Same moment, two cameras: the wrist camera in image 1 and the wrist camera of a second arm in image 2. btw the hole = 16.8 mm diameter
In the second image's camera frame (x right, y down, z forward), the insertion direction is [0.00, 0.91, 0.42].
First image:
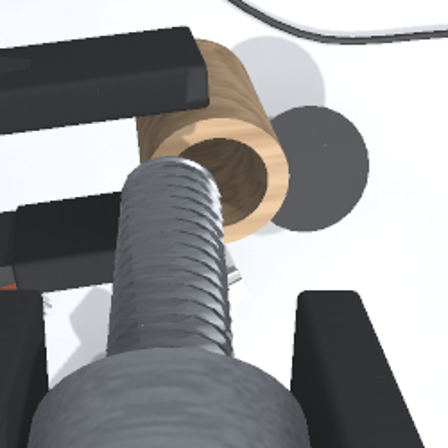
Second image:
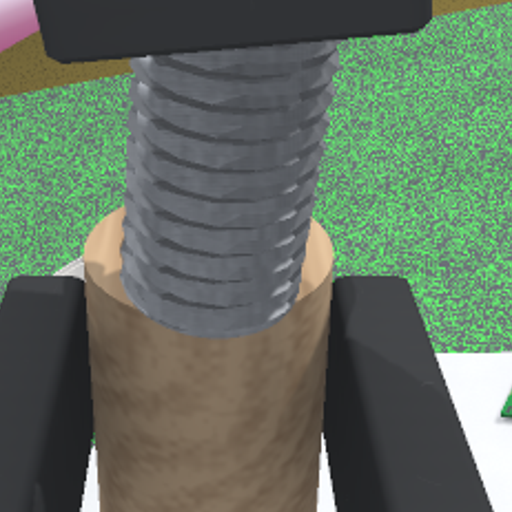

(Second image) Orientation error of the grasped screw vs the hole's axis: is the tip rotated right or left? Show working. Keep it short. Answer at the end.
Tip at (210, 281)
20 mm back along its center line: (232, 78)
If it were straight, that would be at (210, 67)
The difference has a component of 21.9 px right
At about 12.88 px/mm, that's 21.9 / 12.88 = 1.7 mm
Its rear end leans asin(1.7 / 20) = 5° that way, so its tip points left
=> Left
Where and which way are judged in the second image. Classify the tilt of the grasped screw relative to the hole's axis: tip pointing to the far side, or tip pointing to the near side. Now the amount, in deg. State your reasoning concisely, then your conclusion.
Tip at (210, 281)
20 mm back along its center line: (232, 78)
If it were straight, that would be at (210, 67)
The difference has a component of 9.0 px to the near side
At about 4.63 px/mm, that's 9.0 / 4.63 = 1.9 mm
Its rear end leans asin(1.9 / 20) = 5° that way, so its tip points to the far side
=> Far side, 5°
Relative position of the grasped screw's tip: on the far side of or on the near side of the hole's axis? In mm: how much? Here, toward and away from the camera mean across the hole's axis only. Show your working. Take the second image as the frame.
The second image: tip at (210, 281), hole at (208, 246)
The first image: tip at (170, 194), hole at (216, 184)
Let g be the gap along the axis, d the offset away from the second image's camera, and s the offset to the right in the second image
s ≈ 0.2 mm
In the second image it looks -3.0 mm out along the axis: 0.85 g + 0.52 d = -3.0
In the first image it looks -7.5 mm across the axis (right is positive): 0.99 d - 0.17 s = -7.5
Solving: g = 1.1 mm, d = -7.5 mm
=> Near side, 7.5 mm
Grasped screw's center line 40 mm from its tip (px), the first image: (169, 401)
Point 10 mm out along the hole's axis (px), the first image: (225, 218)
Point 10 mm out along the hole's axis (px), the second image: (208, 152)
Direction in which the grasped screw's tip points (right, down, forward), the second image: [-0.08, 0.86, 0.50]
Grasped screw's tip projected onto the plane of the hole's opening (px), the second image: (210, 291)
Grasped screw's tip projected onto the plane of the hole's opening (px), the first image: (170, 191)
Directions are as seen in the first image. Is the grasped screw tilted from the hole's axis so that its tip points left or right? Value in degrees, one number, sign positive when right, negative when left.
6
